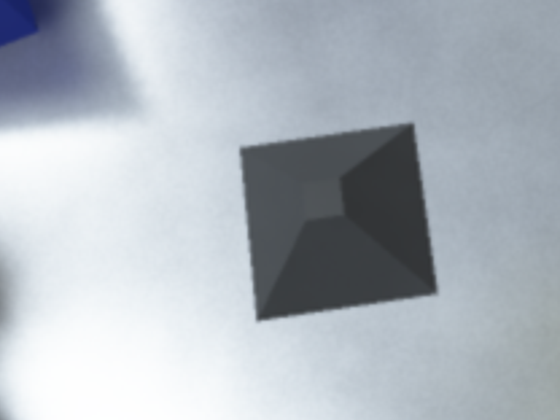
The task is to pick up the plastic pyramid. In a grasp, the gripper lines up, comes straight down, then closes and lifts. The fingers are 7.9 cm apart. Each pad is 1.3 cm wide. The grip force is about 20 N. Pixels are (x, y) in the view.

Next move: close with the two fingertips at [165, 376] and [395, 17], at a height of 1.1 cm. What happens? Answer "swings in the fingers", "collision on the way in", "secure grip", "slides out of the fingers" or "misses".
slides out of the fingers
